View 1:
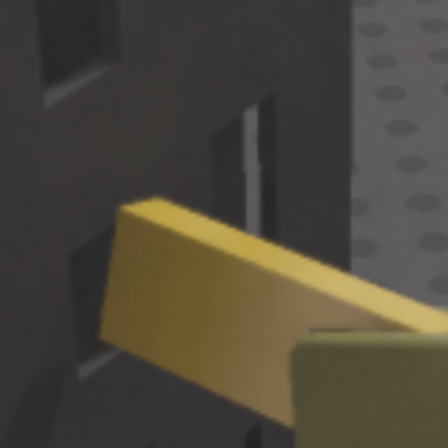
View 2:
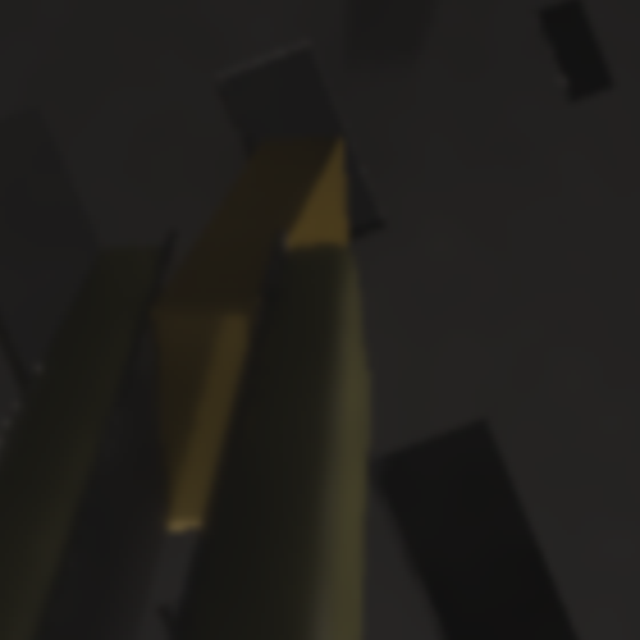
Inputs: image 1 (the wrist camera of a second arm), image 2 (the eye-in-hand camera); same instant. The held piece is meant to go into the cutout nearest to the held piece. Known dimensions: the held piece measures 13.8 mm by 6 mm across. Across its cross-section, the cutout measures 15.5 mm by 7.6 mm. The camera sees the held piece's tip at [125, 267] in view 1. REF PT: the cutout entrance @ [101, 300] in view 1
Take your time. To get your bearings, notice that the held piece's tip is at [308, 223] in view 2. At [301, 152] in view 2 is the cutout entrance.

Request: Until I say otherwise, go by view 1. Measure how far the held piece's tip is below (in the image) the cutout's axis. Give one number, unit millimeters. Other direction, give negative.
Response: -4
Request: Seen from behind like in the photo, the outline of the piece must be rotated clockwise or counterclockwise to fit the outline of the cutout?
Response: counterclockwise
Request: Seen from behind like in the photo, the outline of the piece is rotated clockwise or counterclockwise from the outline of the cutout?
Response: clockwise
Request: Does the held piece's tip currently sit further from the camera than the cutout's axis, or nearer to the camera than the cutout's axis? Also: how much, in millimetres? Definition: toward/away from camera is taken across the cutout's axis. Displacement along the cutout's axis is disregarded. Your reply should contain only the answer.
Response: 3 mm nearer
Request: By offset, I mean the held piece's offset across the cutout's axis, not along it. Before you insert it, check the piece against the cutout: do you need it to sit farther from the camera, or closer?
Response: Farther
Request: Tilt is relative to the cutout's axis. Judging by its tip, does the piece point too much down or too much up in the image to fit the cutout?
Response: down
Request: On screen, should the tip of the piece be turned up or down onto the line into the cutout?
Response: up
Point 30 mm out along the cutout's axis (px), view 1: [338, 417]
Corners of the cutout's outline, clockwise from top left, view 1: [70, 255], [122, 220], [130, 342], [81, 377]
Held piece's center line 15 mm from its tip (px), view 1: [242, 317]
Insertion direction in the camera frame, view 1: [-0.72, -0.37, 0.59]
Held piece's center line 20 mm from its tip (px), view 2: [261, 315]
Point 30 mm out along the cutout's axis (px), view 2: [221, 267]
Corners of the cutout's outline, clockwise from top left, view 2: [217, 79], [308, 44], [384, 225], [294, 258]
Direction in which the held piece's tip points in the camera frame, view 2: [-0.02, -0.20, 0.98]
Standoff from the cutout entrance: 3 mm
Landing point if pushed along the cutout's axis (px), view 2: [314, 212]
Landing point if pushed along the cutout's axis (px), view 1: [104, 257]
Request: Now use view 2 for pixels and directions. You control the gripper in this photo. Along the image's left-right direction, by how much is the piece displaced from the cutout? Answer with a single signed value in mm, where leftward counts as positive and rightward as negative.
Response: -1 mm
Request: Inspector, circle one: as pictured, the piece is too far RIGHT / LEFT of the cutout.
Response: Right
